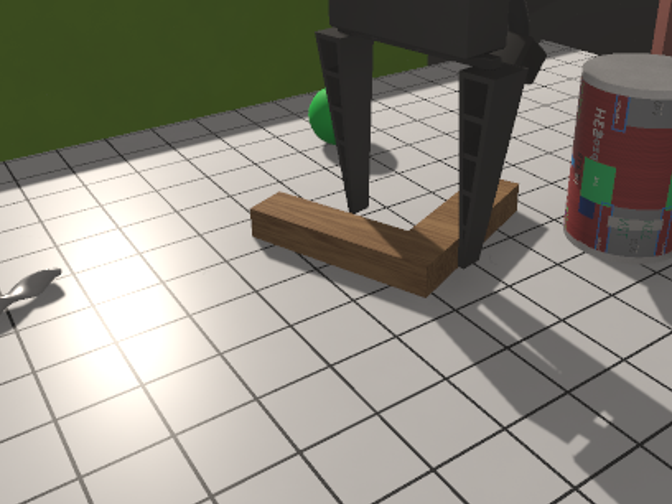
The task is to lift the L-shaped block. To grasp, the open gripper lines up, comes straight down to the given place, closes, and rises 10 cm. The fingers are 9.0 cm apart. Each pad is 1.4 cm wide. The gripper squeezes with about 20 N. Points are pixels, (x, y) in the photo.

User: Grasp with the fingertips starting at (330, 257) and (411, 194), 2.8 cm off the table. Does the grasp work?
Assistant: No
